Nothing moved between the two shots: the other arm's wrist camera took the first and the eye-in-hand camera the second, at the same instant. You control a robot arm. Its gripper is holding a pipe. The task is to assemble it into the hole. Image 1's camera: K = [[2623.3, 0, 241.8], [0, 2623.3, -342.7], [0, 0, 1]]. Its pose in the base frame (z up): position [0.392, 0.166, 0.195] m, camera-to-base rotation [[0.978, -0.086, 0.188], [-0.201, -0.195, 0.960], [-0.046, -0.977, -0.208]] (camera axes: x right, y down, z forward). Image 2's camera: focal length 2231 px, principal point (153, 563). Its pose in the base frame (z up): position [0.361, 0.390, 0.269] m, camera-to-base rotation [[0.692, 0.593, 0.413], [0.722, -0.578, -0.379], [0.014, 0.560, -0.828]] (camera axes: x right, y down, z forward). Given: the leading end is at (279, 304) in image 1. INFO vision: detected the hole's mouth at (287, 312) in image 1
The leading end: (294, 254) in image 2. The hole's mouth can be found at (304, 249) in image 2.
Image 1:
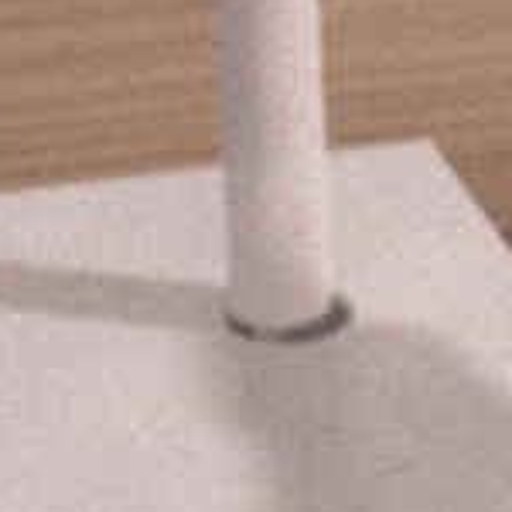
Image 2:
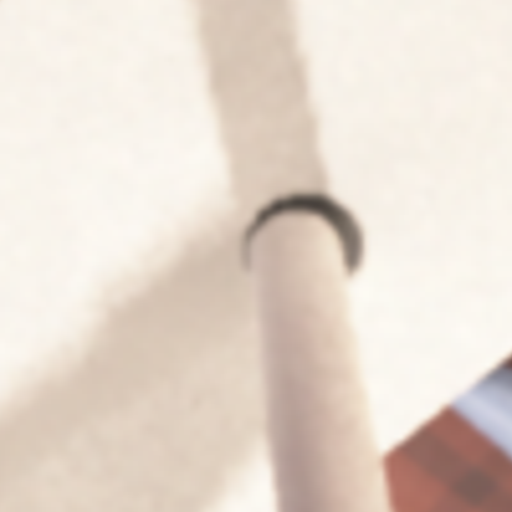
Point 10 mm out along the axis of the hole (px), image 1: (281, 188)
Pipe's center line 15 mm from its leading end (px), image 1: (271, 116)
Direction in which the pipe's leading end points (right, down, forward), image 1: [0.04, 0.98, 0.21]
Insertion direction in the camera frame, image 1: [0.05, 0.98, 0.21]
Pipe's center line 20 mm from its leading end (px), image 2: (312, 377)
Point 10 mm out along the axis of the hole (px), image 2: (313, 307)
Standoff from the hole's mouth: 1.0 mm
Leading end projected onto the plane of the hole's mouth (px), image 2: (293, 248)
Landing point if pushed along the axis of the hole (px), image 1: (280, 317)
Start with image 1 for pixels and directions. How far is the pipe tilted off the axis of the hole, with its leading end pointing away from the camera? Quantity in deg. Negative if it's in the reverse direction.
0.0
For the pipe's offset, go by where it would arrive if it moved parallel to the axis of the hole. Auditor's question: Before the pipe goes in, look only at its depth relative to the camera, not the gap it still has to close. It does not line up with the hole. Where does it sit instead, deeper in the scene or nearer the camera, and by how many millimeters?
Nearer the camera, 0.7 mm
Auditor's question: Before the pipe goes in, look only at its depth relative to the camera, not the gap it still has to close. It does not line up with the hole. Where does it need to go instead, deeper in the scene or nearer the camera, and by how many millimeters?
Deeper in the scene, 0.7 mm
